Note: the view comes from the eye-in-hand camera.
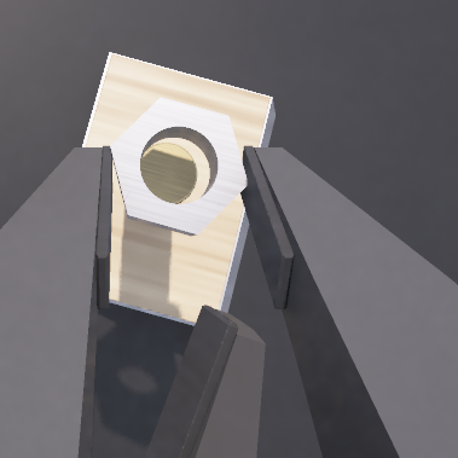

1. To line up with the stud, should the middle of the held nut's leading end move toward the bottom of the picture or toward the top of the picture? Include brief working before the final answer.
Leading end at (174, 172), stud at (166, 173)
Gap along the axis ≈ 10.3 mm
Pushed straight on, it lands at (169, 177)
Its miss has a component of 4.4 px toward the bottom of the picture
Scale that way ≈ 4.1 px/mm
Offset = 4.4 / 4.1 = 1.1 mm
Answer: up
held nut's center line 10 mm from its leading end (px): (177, 167)
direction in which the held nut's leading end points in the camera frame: [0.00, 0.15, 0.99]
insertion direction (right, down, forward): [-0.04, 0.15, 0.99]
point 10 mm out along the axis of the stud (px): (170, 168)
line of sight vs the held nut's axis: 8°
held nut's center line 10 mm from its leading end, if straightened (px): (179, 167)
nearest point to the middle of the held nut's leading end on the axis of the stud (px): (170, 168)
